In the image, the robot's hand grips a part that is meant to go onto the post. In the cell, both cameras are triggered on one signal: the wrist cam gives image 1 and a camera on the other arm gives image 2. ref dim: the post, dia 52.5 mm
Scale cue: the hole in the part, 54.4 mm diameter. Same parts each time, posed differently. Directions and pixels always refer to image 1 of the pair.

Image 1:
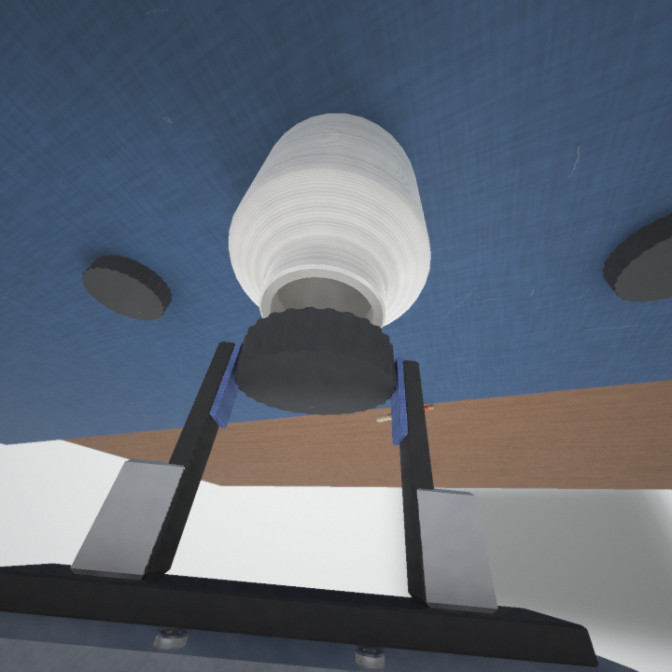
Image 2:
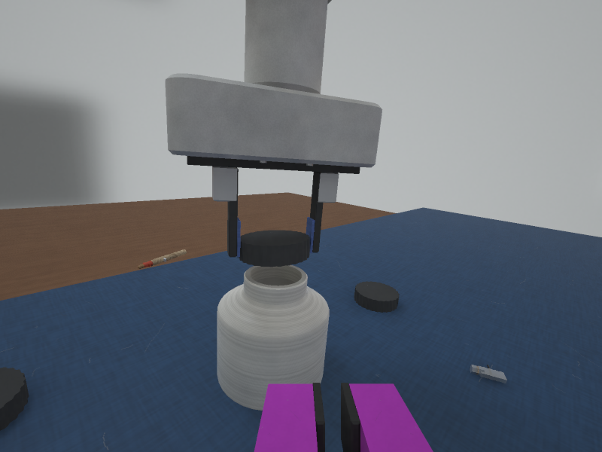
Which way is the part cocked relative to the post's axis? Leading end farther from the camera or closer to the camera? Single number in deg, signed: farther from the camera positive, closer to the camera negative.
-4.2

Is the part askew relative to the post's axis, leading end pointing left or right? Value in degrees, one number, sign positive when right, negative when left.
-3.2

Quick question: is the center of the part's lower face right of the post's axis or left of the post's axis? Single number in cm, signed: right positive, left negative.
+0.10

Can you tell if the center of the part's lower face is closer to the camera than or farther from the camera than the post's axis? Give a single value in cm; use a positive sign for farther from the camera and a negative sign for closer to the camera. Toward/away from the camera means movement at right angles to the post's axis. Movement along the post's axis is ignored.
+0.52
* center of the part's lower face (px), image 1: [319, 353]
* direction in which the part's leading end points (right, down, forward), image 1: [0.03, -0.84, 0.54]

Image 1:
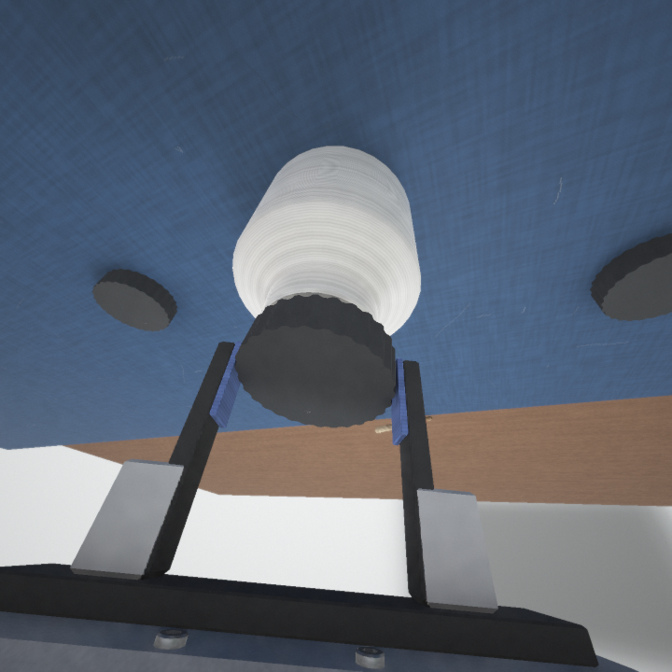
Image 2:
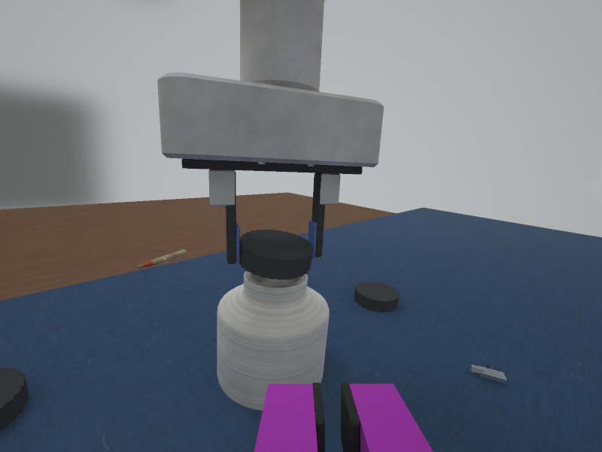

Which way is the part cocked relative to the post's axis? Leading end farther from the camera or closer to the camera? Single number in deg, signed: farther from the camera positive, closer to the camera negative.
+6.1

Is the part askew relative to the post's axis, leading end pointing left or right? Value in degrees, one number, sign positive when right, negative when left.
+4.0

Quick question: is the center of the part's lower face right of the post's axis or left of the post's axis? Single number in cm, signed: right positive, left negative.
+0.28

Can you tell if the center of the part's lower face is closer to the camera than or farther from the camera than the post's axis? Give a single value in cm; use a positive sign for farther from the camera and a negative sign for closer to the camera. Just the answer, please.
-0.47
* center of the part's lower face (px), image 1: [321, 355]
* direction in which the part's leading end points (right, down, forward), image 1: [0.14, -0.69, 0.71]
